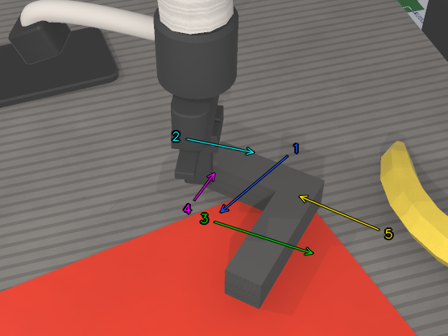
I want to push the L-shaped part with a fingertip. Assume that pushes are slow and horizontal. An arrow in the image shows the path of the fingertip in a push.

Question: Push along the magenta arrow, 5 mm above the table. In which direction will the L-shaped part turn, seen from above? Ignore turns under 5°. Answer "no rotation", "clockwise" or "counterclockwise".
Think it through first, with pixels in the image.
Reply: The push goes from [194, 200] to [214, 173].
In the image, it goes mostly up.
The center of mass is at [265, 213]. Projected to the push's height, it's at [264, 221].
The push's line passes left of the center of mass.
Pushing up, left of the center of mass, turns it clockwise.
Answer: clockwise
